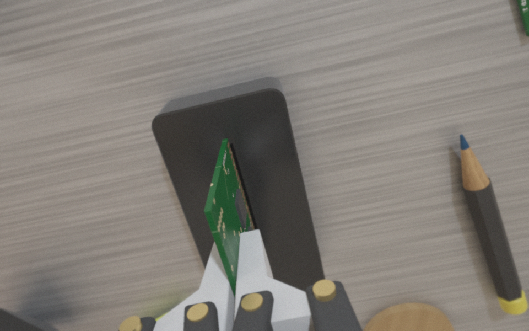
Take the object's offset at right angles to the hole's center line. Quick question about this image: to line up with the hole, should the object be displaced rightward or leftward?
It should be displaced rightward.

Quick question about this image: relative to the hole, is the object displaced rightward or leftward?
It's displaced leftward.

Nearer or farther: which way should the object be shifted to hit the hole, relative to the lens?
Farther

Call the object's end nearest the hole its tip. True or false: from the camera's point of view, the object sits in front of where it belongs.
True
